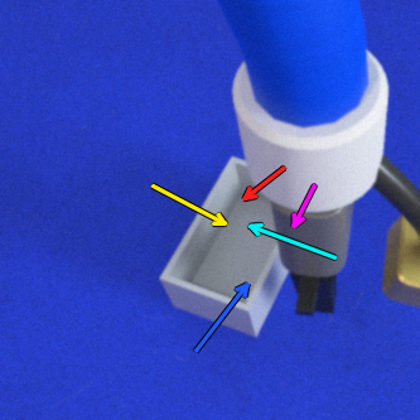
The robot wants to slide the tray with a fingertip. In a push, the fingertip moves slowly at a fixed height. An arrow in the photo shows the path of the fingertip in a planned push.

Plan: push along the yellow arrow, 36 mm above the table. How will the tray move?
It slides along with almost no turn.

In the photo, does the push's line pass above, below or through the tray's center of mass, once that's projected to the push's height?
Through it

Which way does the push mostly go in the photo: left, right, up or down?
right

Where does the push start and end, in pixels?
From (153, 186) to (225, 223)
